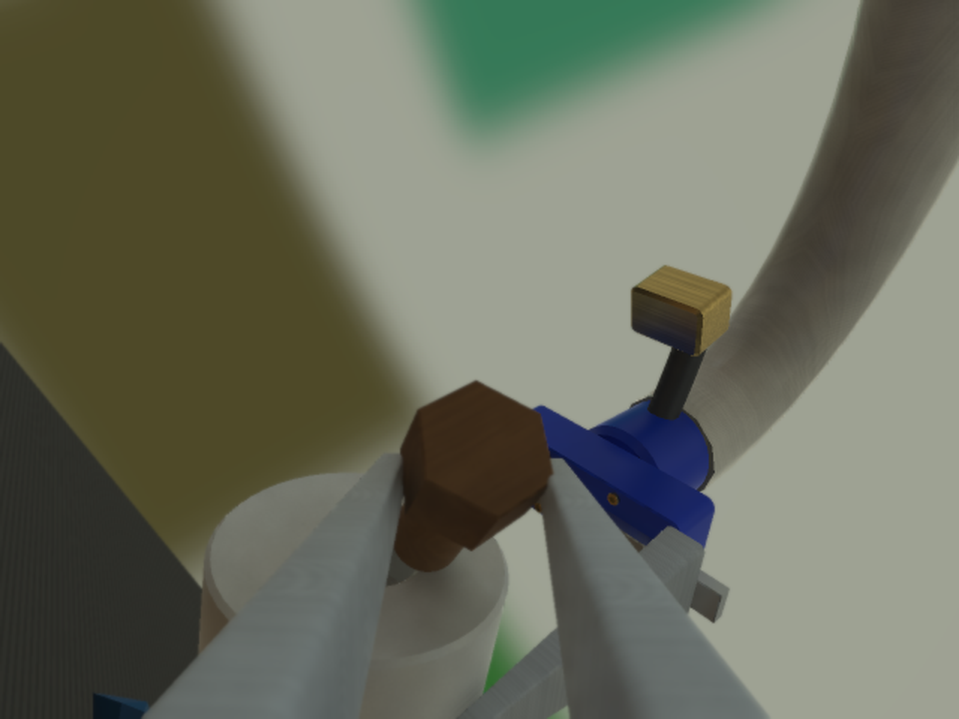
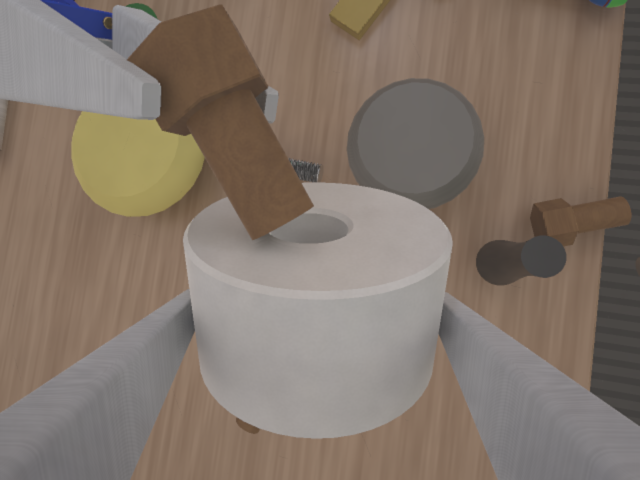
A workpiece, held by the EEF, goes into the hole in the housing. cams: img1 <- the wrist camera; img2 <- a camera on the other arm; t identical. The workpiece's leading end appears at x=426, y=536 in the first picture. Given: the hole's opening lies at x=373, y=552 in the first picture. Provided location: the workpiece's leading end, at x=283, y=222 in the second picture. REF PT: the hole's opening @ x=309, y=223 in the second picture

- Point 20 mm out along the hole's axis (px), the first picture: x=383, y=490
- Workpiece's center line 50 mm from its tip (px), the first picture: x=479, y=456
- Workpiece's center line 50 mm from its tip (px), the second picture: x=193, y=62
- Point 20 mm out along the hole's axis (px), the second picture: x=309, y=162
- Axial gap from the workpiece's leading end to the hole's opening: 5.7 mm
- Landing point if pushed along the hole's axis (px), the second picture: x=283, y=240
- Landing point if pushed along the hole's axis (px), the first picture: x=423, y=552
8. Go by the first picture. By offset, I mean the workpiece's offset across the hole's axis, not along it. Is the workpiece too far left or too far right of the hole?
right
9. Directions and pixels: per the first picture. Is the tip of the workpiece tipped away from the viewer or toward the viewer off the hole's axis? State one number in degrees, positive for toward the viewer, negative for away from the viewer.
-33
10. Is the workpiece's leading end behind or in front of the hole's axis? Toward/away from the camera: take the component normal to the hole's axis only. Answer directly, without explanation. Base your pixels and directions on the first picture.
Behind
